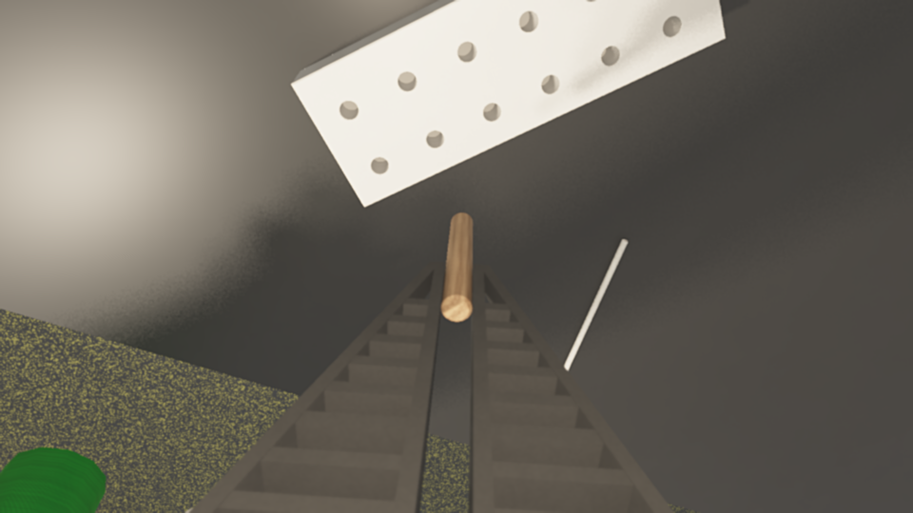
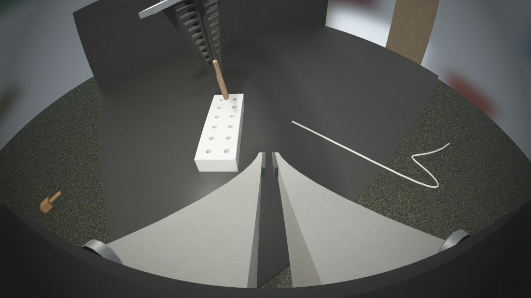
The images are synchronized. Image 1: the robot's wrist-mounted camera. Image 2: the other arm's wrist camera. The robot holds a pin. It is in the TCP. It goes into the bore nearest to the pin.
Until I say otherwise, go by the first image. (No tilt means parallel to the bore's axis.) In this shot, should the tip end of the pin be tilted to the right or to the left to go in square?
It should be tilted to the left.

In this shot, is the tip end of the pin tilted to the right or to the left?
It's tilted to the right.

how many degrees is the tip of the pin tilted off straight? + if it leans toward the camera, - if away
-7°

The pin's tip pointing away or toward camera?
away

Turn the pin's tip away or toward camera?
toward

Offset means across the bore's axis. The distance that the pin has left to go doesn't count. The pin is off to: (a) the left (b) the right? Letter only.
b

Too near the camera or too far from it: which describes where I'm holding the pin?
Too far from it.

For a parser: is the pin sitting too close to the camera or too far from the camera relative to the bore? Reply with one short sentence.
It is too far from the camera.

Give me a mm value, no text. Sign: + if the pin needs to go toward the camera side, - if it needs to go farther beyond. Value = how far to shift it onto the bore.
6.3
